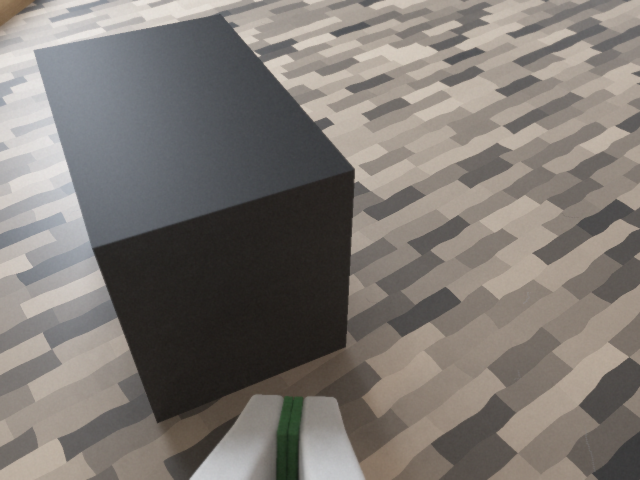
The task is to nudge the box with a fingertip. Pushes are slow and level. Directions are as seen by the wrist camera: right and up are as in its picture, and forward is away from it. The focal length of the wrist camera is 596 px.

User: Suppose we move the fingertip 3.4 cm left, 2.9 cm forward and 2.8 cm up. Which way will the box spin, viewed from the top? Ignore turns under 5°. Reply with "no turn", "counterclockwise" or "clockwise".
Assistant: clockwise

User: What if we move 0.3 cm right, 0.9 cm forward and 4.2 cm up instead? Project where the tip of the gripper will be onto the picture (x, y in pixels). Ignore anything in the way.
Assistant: (305, 276)

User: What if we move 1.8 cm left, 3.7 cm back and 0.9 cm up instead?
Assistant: (200, 445)
